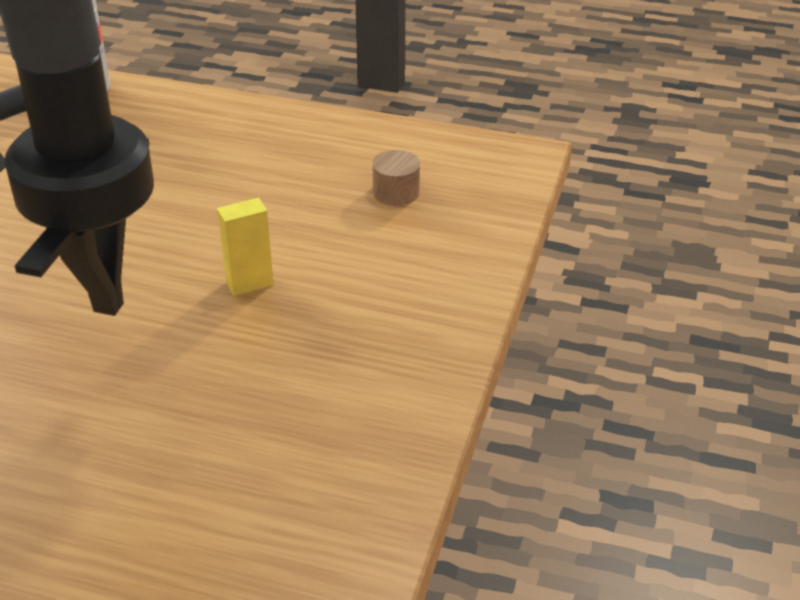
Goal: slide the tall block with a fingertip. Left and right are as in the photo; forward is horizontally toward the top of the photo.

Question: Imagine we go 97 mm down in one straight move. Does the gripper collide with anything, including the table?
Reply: Yes
